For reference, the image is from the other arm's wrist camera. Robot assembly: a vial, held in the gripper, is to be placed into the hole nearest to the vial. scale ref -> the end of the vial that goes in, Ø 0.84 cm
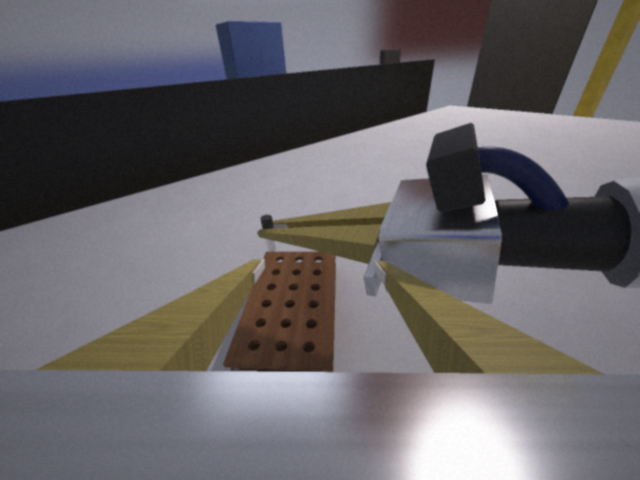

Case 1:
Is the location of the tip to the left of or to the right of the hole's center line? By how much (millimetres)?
0 mm
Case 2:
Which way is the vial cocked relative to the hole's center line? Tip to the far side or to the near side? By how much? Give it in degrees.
0 degrees
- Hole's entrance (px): [275, 272]
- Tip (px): [272, 251]
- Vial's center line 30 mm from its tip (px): [267, 224]
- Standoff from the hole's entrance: 26 mm
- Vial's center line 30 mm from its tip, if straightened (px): [267, 224]
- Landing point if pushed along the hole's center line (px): [276, 271]
